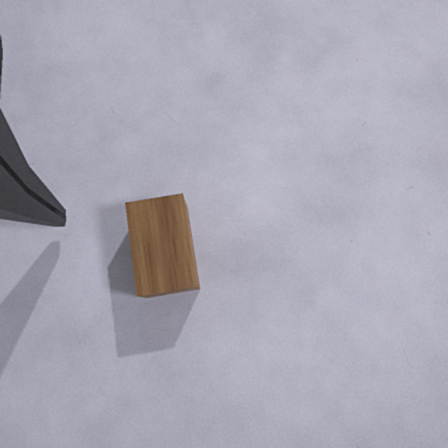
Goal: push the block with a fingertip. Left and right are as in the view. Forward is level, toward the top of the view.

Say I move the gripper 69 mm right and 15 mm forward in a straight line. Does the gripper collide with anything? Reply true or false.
true
